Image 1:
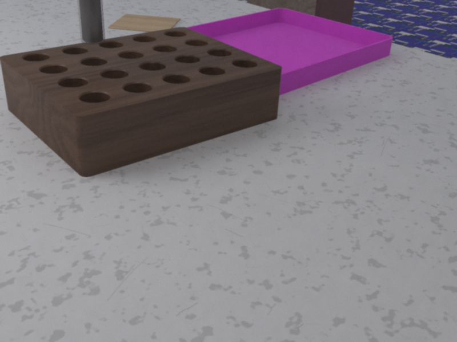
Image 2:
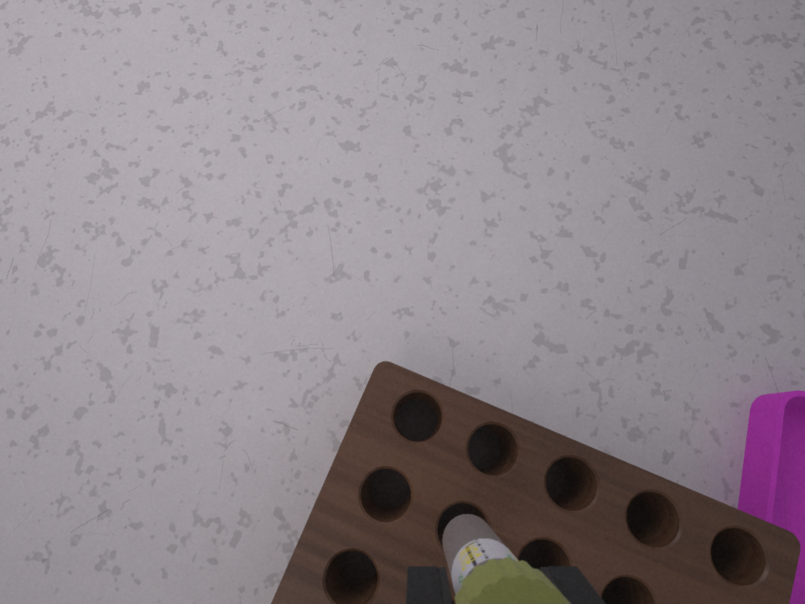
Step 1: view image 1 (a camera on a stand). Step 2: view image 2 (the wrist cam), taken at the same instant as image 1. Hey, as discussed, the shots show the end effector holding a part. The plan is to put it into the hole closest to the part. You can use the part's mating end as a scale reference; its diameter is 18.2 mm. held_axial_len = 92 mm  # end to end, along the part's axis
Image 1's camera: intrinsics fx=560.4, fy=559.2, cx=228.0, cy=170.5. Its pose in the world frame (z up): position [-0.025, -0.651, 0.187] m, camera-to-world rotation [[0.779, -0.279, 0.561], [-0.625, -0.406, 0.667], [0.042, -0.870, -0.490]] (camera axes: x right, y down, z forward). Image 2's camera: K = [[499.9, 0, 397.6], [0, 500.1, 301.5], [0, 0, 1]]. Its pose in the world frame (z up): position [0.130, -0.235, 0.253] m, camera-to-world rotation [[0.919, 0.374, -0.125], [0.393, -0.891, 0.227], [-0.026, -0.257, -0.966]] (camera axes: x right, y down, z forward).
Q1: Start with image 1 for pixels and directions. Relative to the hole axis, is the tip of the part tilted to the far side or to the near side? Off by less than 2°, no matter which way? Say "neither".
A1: neither
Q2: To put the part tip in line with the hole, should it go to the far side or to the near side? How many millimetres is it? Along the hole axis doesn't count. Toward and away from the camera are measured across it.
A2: 0 mm
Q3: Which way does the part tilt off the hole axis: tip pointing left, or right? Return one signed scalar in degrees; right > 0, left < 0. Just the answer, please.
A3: 0
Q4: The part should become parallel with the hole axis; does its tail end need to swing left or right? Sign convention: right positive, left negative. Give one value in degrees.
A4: 0
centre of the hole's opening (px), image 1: (94, 61)
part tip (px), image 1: (93, 41)
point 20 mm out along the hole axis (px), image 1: (92, 35)
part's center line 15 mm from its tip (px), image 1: (91, 21)
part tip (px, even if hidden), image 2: (467, 541)
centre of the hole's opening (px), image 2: (463, 531)
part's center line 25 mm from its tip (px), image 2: (476, 557)
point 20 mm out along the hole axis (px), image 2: (469, 541)
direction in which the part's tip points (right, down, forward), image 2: [0.03, 0.26, 0.97]
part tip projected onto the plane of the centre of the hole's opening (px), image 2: (463, 532)
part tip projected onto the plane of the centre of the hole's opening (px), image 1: (94, 61)
